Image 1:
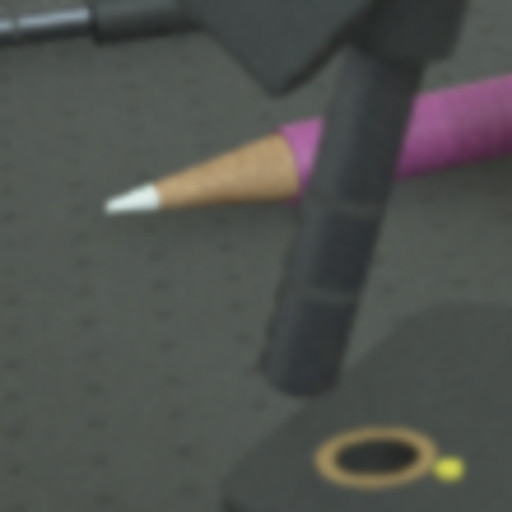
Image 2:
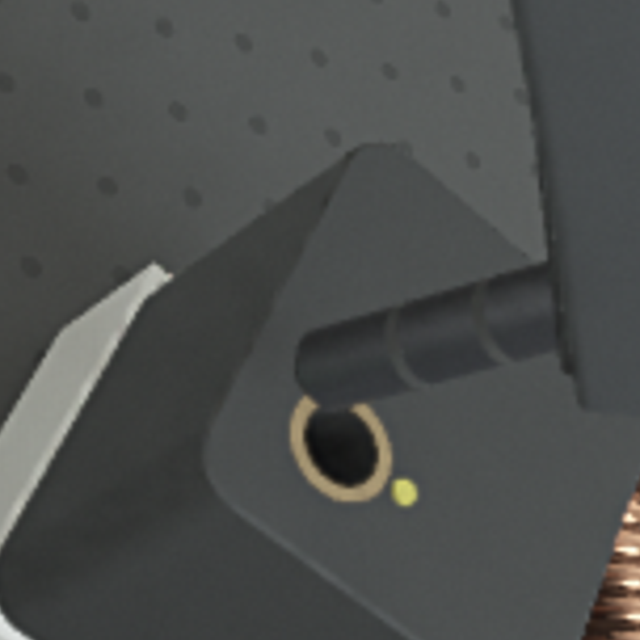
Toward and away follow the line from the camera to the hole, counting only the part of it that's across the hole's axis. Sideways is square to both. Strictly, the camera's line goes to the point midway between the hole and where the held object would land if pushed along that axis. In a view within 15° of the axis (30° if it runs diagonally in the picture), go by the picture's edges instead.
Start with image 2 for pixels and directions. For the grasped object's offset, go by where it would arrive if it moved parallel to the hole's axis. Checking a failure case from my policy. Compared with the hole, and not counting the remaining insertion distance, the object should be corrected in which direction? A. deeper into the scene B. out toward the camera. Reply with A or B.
A

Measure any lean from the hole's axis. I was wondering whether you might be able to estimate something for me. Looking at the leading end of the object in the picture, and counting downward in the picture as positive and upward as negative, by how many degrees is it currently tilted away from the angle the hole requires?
-13°

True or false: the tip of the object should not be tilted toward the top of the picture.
True

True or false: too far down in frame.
False

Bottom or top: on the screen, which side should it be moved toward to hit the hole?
bottom

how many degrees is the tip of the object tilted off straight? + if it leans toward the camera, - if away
+13°
